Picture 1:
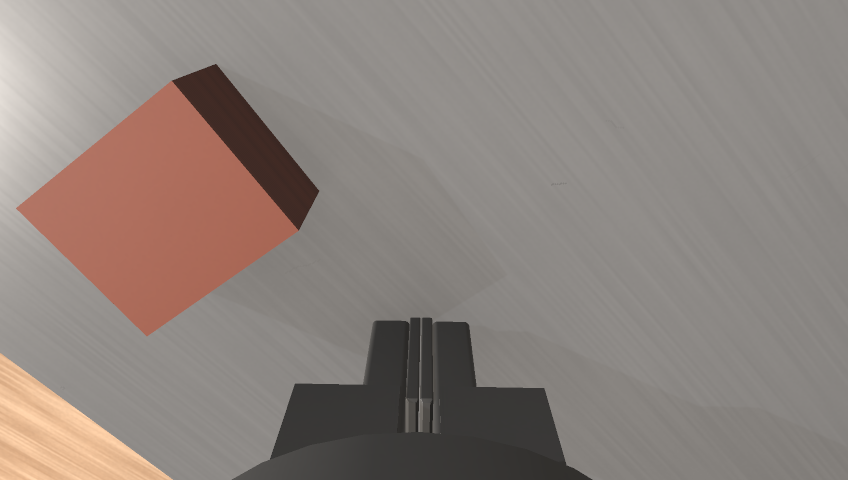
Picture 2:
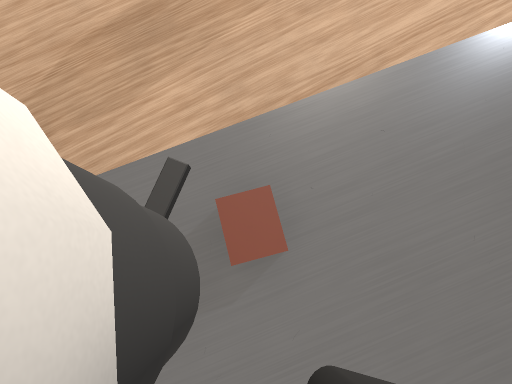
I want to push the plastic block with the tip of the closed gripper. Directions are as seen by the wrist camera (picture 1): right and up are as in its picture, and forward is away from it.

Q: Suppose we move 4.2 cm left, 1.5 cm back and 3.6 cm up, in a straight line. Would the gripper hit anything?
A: Yes.

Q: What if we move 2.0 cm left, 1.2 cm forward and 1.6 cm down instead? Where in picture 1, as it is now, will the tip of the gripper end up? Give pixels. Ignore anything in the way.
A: [333, 409]

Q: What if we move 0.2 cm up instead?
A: [420, 337]
